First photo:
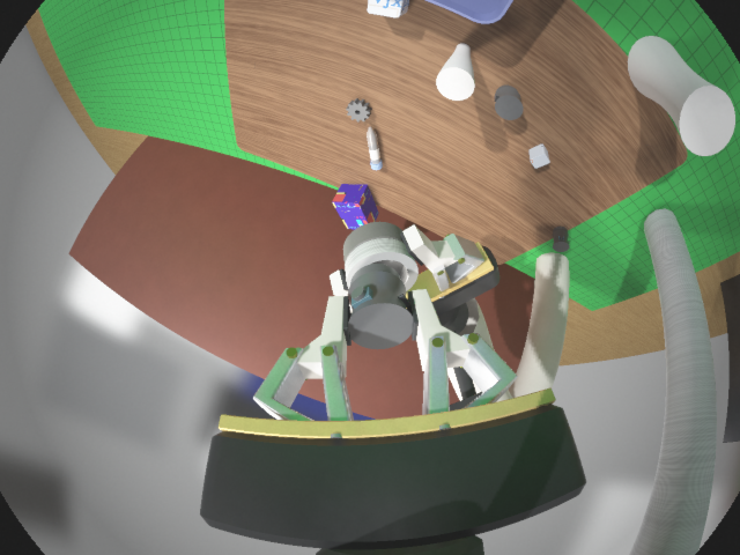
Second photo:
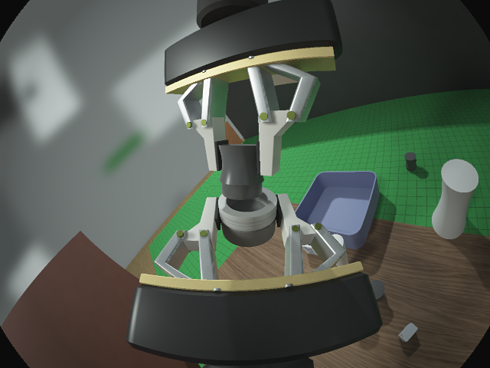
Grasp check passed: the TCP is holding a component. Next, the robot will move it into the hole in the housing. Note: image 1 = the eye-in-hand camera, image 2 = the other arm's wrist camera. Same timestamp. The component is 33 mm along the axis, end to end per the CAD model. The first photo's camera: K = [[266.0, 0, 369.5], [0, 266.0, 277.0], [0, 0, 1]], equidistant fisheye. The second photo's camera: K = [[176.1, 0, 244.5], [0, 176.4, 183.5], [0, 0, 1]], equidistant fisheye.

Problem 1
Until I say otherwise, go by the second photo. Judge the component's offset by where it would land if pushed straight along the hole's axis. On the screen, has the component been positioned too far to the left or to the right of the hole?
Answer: It has been positioned too far to the left.

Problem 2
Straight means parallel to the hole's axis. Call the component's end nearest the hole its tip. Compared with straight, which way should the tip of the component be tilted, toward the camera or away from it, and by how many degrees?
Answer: Away from the camera, 13°

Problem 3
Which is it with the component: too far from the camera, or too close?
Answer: Too far from the camera, 2.8 mm.

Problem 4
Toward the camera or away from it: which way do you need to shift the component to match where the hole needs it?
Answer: Toward

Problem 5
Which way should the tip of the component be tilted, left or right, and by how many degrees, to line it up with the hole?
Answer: Right, 3 degrees

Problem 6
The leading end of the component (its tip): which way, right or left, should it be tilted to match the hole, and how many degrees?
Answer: Right, 3°
